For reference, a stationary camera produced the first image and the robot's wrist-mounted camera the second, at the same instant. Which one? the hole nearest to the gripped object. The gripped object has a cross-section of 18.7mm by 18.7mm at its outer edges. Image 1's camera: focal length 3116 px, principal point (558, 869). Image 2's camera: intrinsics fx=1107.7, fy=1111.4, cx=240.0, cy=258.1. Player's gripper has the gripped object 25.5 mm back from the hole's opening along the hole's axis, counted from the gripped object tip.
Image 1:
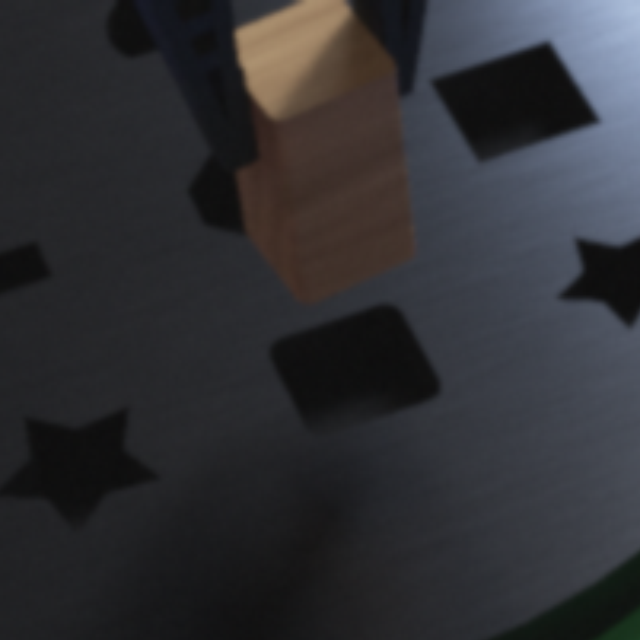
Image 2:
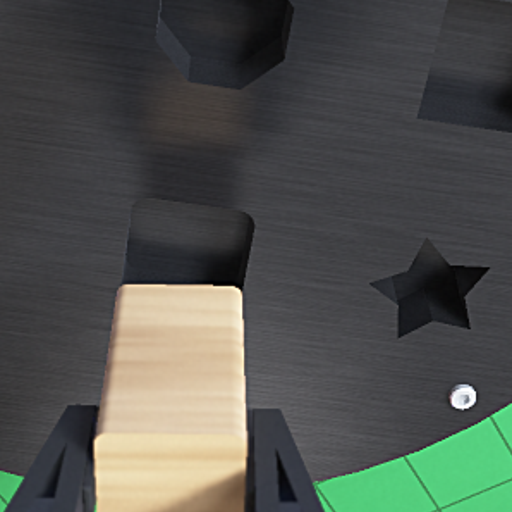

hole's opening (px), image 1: (354, 369)
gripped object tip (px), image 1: (330, 241)
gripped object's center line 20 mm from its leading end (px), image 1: (315, 135)
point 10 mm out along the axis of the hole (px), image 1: (347, 321)
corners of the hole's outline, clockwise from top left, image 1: (262, 344), (394, 298), (448, 394), (312, 441)
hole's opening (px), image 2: (186, 258)
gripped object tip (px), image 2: (179, 337)
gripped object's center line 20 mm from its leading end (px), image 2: (174, 420)
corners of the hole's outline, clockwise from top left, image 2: (132, 195), (257, 213), (237, 317), (118, 301)
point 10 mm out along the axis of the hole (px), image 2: (184, 289)
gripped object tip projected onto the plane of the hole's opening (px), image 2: (185, 252)
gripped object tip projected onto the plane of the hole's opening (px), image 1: (349, 365)
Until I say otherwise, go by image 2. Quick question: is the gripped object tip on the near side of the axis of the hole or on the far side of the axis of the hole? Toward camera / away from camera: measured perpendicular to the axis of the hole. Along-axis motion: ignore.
near side
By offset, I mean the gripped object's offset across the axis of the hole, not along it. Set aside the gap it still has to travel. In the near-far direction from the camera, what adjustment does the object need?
Move it farther from the camera.
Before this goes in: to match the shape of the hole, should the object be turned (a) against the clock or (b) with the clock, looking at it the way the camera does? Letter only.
b
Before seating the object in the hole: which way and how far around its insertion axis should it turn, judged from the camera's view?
clockwise 8°
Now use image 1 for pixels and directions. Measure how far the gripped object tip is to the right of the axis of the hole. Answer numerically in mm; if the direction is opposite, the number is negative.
-1
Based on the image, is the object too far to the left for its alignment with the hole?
Yes
